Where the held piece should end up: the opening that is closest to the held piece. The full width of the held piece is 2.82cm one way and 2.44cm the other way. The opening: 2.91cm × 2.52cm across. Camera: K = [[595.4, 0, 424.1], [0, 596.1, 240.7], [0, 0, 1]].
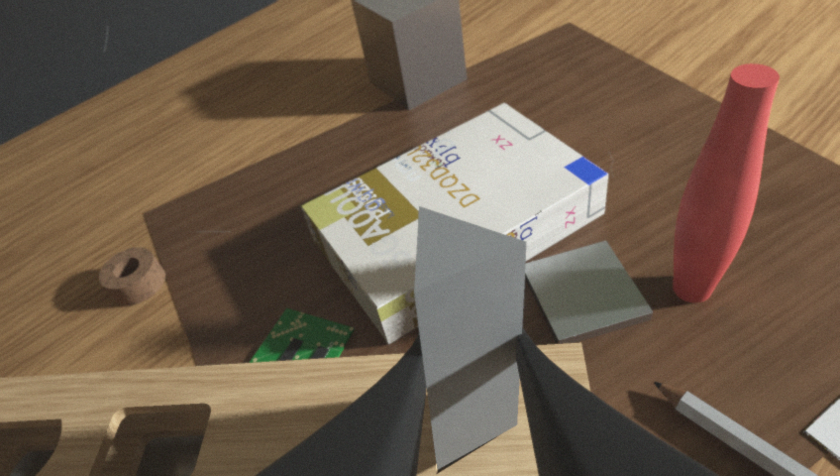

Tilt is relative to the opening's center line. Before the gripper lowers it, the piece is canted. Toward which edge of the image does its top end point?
Right

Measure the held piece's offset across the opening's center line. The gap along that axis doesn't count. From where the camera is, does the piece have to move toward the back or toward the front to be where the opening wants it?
back

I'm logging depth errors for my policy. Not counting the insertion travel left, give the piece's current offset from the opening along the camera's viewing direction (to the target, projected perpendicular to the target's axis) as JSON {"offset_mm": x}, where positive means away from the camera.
{"offset_mm": -1}

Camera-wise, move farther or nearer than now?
Farther

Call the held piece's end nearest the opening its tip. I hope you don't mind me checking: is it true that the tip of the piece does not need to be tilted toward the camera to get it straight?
Yes
